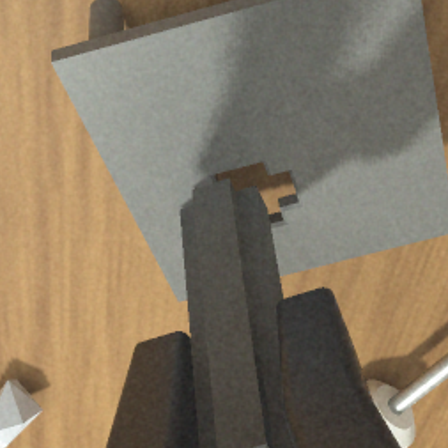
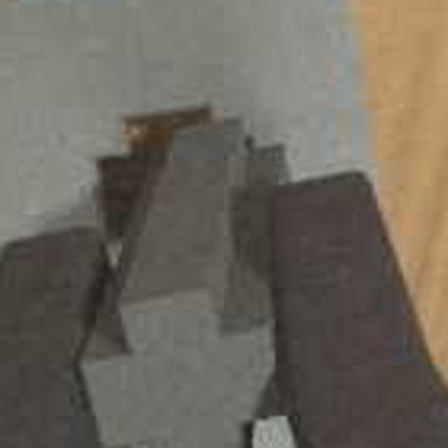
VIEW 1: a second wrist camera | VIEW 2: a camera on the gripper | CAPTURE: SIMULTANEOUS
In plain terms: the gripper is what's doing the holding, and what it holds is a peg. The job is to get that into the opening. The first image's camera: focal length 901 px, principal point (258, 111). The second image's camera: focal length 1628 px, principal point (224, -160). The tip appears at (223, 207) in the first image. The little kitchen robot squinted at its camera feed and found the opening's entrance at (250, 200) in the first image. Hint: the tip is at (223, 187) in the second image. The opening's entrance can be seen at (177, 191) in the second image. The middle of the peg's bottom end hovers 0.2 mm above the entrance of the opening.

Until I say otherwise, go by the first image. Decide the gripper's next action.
Twist the peg 4 deg clockwise, as seen from its tail end. Move the peg 4 mm to the right. Then guide it straight in.
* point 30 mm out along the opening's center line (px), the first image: (276, 368)
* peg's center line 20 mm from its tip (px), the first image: (237, 314)
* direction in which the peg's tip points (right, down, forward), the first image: [-0.13, -0.66, 0.74]
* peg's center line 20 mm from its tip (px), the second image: (208, 264)
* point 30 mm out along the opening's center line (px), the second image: (143, 319)
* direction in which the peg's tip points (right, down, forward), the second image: [0.06, -0.09, 0.99]
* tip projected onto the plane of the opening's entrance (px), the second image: (223, 186)
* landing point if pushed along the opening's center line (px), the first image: (223, 206)

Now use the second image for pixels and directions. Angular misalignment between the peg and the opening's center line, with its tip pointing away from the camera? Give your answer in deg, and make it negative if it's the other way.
0

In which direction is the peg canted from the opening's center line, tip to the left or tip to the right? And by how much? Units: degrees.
0 deg
